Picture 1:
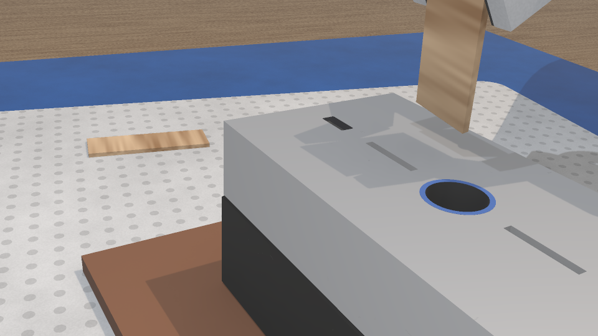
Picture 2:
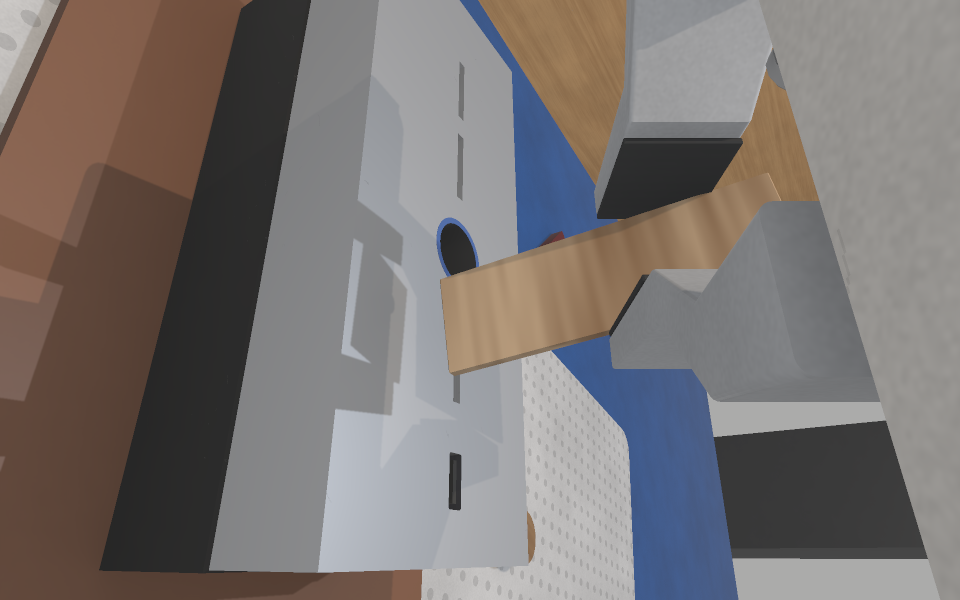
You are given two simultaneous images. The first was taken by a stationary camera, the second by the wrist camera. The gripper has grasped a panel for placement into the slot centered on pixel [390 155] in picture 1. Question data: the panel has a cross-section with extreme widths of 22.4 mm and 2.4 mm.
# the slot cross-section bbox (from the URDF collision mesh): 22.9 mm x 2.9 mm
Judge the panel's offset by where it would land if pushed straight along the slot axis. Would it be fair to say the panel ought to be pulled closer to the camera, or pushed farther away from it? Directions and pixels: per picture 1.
pulled
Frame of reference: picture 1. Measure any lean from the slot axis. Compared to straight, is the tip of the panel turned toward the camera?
No
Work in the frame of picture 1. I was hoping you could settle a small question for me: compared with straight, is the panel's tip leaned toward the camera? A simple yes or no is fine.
No
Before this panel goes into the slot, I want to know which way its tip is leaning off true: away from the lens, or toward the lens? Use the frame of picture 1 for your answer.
Away from the lens
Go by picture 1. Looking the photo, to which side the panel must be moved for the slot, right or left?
Left
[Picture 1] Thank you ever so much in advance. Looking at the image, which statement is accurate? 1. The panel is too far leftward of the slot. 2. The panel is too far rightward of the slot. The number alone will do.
2
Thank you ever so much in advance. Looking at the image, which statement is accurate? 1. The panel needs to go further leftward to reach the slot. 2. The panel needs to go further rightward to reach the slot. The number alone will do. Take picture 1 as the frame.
1
